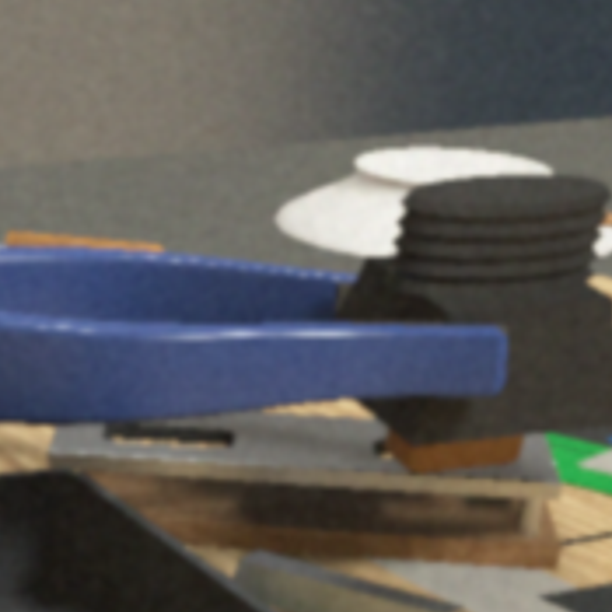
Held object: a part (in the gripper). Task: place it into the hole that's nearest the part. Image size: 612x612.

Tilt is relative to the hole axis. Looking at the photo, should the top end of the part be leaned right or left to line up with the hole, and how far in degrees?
Left, 5°
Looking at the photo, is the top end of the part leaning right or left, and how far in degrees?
Right, 5°
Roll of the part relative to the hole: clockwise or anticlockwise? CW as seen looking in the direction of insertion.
Anticlockwise
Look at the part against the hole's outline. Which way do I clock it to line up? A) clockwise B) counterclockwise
A
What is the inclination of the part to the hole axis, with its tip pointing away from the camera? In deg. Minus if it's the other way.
+7
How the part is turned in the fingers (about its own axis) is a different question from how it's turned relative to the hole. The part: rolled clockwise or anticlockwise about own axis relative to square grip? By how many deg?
Anticlockwise, 31°
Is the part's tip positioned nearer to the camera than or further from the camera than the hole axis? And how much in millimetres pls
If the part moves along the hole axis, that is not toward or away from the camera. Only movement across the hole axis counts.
Can't tell exactly from this view: somewhere between 27.0 mm nearer and 15.0 mm nearer. I'd look again from closer, or from another side.
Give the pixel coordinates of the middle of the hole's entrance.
(440, 452)
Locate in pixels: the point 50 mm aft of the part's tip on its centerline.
(498, 238)
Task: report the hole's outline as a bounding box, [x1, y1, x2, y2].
[371, 438, 511, 466]
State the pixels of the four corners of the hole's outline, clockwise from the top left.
(371, 438), (506, 446), (511, 466), (373, 457)
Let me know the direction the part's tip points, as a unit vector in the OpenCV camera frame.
[-0.07, 0.84, 0.54]
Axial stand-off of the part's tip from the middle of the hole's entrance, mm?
5.5 mm
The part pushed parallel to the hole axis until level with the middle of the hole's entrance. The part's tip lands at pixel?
(448, 479)
